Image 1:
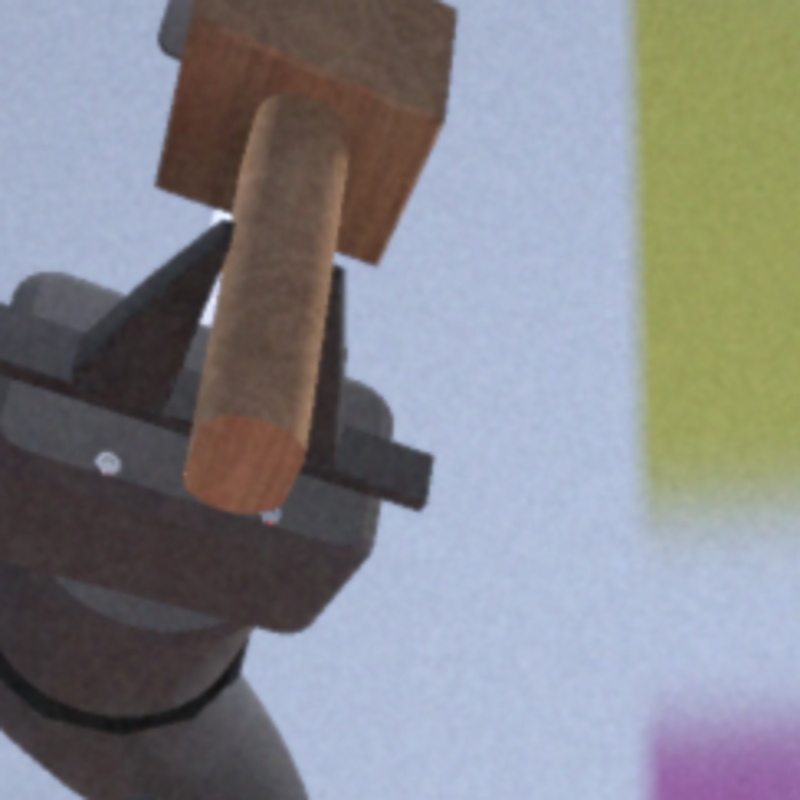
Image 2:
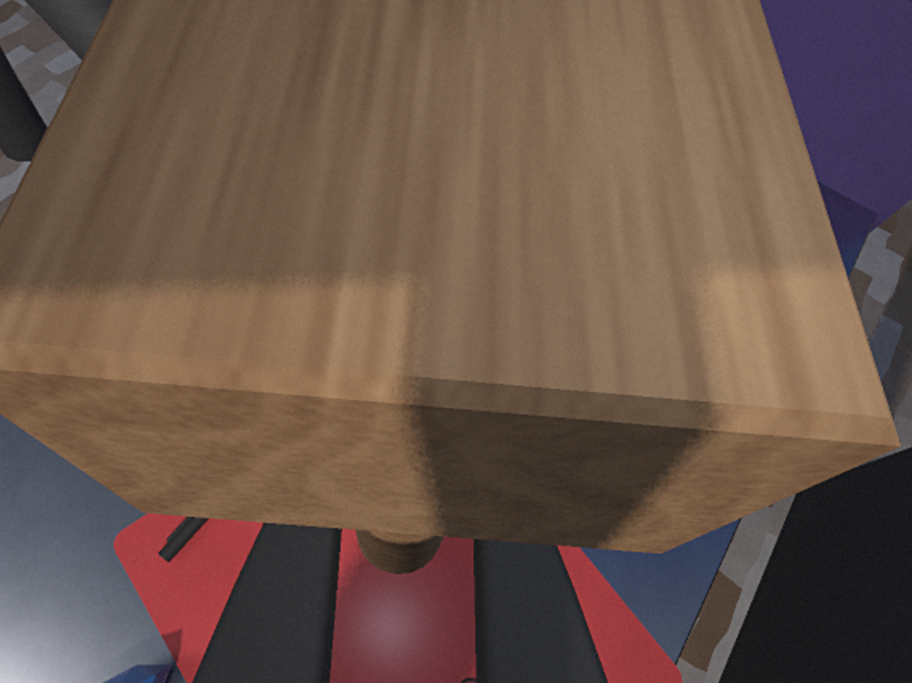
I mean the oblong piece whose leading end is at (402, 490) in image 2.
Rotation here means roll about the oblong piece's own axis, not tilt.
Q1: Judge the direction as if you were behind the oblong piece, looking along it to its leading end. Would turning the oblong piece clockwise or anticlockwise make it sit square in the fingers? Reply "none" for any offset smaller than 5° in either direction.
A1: none
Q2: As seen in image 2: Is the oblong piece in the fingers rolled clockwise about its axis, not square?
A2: Yes
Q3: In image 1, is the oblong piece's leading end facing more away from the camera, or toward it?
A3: Toward
